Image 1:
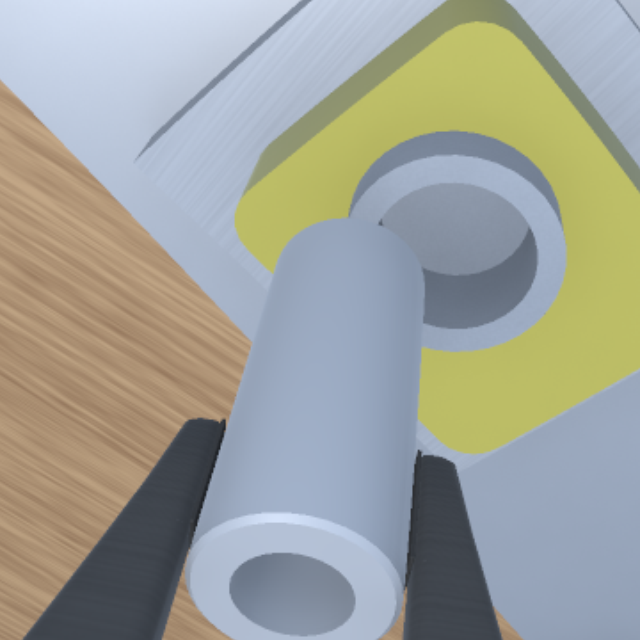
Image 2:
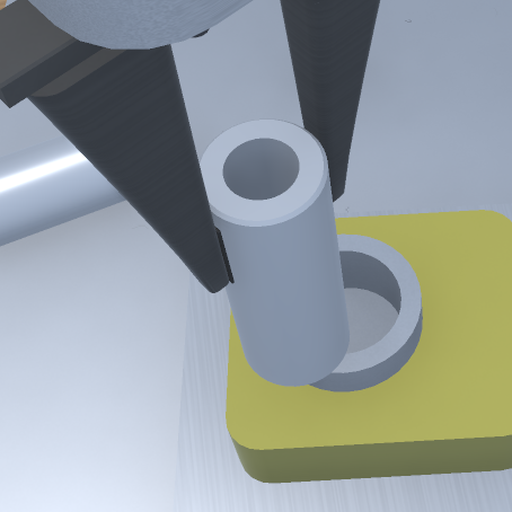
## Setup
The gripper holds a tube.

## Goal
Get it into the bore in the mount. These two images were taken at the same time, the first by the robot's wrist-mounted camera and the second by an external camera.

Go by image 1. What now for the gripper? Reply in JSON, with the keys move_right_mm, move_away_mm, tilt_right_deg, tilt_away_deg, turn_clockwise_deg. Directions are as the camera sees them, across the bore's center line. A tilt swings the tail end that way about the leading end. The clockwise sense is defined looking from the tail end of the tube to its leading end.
{"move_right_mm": 20.6, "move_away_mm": -3.3, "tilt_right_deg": -1, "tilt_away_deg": 0, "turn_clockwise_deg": 0}
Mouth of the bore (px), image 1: [454, 258]
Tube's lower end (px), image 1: [349, 285]
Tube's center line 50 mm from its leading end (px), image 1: [320, 447]
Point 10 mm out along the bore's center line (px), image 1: [453, 283]
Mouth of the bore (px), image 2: [342, 301]
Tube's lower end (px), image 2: [296, 337]
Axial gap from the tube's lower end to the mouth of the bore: 10.5 mm
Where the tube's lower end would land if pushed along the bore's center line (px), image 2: [300, 353]
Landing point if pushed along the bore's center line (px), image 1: [354, 259]

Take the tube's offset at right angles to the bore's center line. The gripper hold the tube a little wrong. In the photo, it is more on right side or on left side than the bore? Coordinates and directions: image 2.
Left side

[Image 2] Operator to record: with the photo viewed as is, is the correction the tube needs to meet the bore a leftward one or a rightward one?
Rightward
